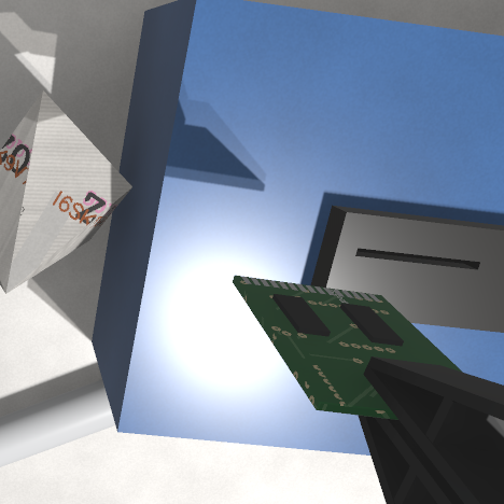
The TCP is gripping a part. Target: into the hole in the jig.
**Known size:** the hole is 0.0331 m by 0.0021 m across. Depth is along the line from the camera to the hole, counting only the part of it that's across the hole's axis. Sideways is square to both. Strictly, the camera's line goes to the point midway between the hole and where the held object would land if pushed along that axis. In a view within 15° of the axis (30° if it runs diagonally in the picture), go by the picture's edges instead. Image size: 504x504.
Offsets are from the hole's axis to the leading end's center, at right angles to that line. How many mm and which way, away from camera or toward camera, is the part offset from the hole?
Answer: 38.0 mm toward the camera.
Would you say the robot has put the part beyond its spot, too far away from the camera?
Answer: No
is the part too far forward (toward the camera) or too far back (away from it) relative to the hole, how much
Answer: too far forward, 38.0 mm
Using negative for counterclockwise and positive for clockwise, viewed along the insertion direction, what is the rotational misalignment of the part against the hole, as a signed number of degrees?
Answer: +2°
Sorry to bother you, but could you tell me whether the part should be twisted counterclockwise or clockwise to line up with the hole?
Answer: Counterclockwise
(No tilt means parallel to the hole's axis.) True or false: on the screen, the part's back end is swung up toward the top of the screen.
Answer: False
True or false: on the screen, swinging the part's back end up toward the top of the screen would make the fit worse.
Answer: False
